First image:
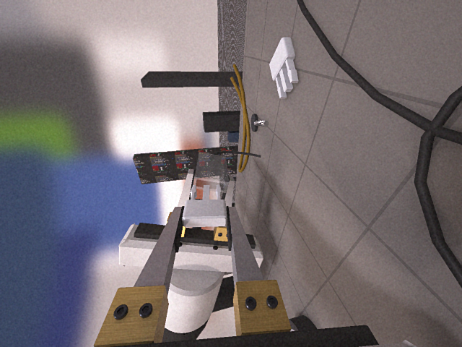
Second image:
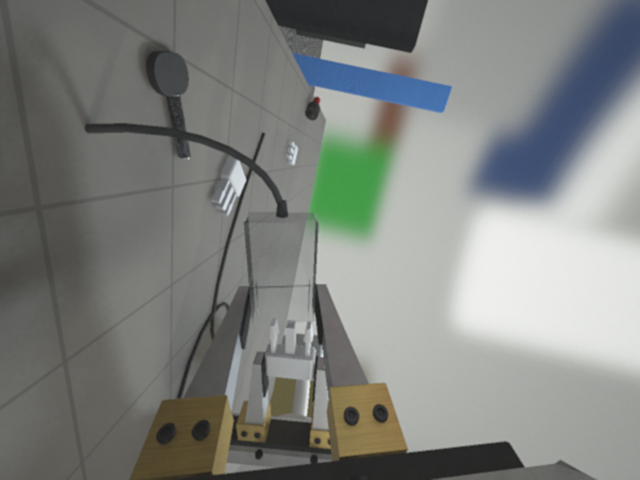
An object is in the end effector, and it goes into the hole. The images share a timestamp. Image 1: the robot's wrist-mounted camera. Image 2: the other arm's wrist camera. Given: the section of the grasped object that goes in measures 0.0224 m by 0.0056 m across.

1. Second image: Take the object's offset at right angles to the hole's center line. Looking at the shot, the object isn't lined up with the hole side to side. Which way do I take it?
Left
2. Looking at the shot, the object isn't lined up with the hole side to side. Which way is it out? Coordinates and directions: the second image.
Right
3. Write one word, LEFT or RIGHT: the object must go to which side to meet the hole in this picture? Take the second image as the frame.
LEFT
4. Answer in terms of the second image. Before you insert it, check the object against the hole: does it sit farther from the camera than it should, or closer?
Farther
